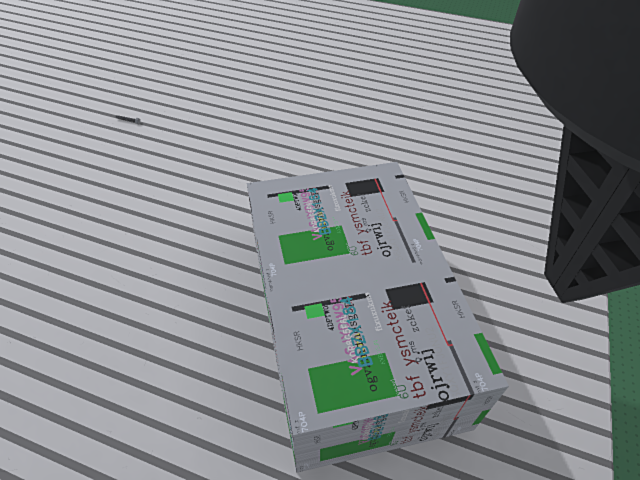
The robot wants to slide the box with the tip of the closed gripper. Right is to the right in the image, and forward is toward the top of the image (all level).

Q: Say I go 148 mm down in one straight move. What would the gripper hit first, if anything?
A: Nothing
